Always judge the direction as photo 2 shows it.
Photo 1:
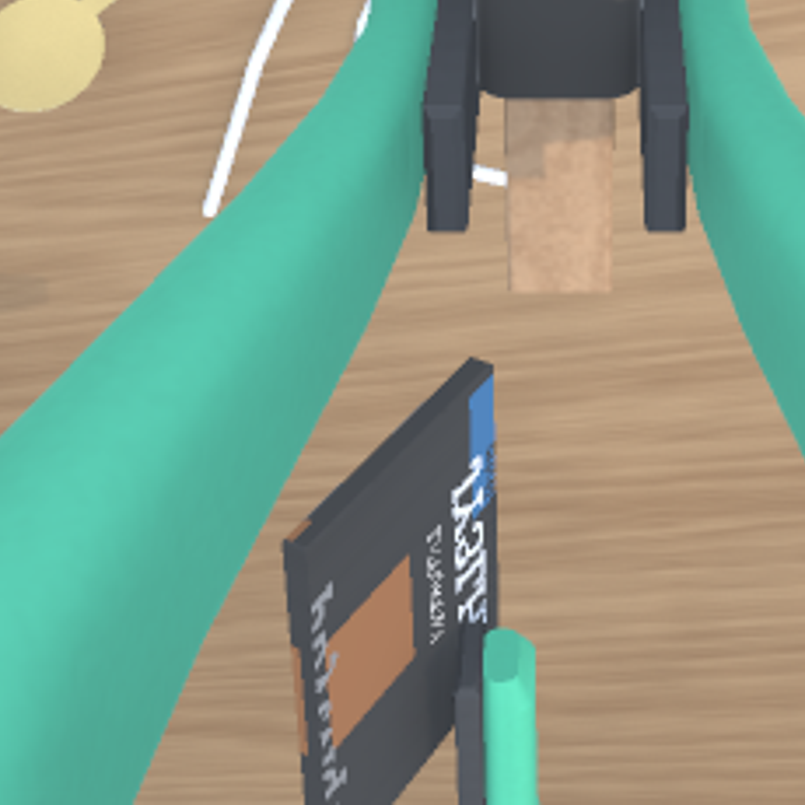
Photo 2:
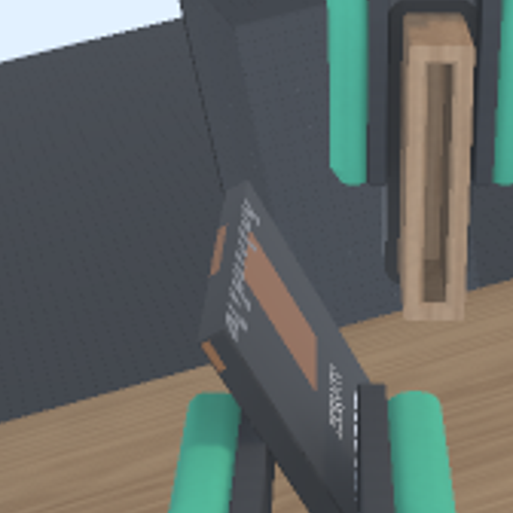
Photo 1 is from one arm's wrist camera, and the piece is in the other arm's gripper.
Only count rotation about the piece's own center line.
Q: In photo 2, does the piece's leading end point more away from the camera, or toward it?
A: Away
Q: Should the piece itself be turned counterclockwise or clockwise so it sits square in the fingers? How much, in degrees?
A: Clockwise, 29°
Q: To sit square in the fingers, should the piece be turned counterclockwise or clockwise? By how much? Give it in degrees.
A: Clockwise, 29°
